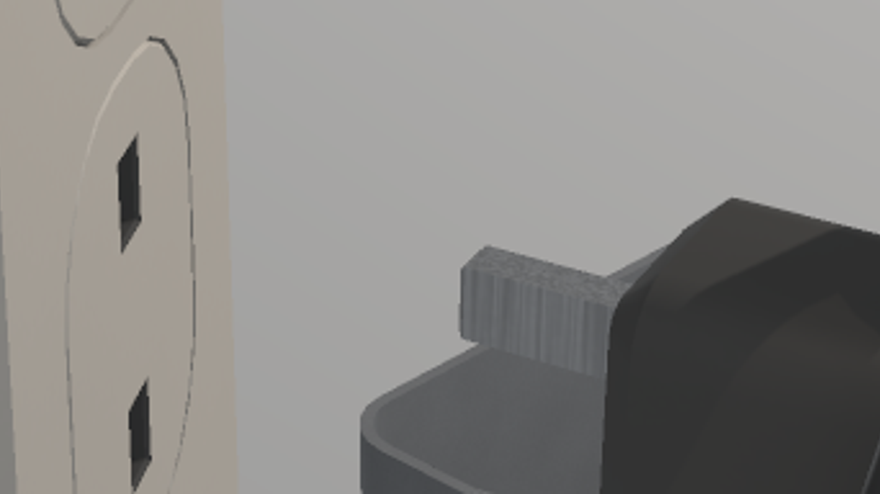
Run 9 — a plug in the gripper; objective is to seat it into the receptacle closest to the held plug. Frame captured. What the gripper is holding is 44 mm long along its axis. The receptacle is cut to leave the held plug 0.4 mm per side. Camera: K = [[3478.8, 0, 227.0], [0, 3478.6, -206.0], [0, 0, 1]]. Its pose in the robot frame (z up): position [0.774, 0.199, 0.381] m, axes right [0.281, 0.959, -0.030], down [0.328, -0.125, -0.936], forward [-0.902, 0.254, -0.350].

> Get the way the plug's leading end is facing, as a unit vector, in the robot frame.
[-0.72, -0.70, 0.04]
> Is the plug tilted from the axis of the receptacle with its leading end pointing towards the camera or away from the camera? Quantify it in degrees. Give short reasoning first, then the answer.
If it were straight, the plug would be seen about 80° from end-on
It's seen about 69° from end-on
Its back end leans 80 - 69 = 11° towards the camera, so its leading end points away from the camera
Final answer: away, 11 deg
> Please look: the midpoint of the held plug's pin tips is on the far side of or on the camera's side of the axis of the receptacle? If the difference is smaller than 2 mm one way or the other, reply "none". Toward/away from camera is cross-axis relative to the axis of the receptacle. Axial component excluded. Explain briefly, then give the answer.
Leading end at [463, 413], receptacle at [134, 316]
Gap along the axis ≈ 26.8 mm
Pushed straight in, it lands at [136, 378]
Its miss has a component of 8.5 px away from the camera
Scale that way ≈ 3.22 px/mm
Offset = 8.5 / 3.22 = 2.6 mm
Final answer: far side
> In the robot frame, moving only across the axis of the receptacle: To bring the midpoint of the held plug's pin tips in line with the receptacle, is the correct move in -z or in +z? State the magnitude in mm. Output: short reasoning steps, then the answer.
Move down in the image ≈ -4.8 mm, along [0.44, -0.26, -0.86]
Move away from the camera ≈ -2.6 mm, along [-0.74, 0.44, -0.51]
z: -4.8 × -0.86 + -2.6 × -0.51 = 5.5 mm
Final answer: +z, 5.5 mm
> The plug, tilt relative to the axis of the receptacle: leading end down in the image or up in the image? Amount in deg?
up, 9 deg
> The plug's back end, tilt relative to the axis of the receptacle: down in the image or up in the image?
down
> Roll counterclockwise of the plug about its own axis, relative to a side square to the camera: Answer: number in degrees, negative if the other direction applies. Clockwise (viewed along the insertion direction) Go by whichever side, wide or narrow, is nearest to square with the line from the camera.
34
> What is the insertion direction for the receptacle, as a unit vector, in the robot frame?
[-0.51, -0.86, 0.00]
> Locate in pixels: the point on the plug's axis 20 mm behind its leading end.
[701, 483]
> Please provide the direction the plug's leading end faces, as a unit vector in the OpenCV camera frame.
[-0.87, -0.19, 0.45]
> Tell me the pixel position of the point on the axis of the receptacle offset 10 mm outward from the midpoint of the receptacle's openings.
[255, 329]
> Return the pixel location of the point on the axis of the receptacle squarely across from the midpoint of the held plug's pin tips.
[463, 350]
